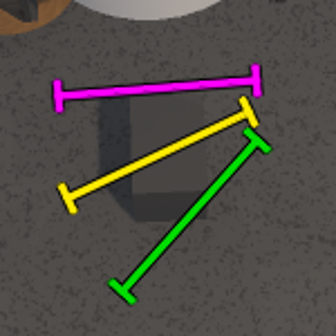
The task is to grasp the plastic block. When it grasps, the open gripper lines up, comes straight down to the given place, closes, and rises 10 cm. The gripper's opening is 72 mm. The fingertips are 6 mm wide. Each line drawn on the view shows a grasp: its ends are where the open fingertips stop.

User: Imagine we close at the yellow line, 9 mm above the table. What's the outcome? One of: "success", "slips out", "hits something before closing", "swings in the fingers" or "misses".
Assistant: success
